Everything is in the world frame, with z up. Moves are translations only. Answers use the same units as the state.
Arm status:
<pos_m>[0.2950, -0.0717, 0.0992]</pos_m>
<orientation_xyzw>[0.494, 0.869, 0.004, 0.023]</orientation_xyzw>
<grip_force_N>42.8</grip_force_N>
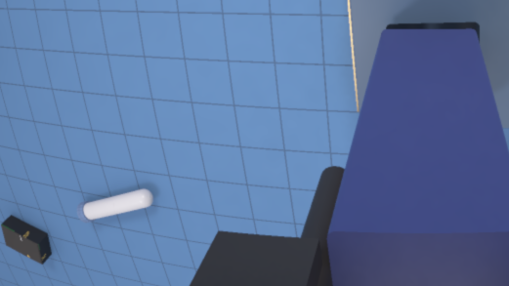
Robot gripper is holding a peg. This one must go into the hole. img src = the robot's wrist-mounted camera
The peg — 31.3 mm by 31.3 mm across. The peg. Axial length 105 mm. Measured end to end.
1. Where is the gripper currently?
[0.2950, -0.0717, 0.0992]
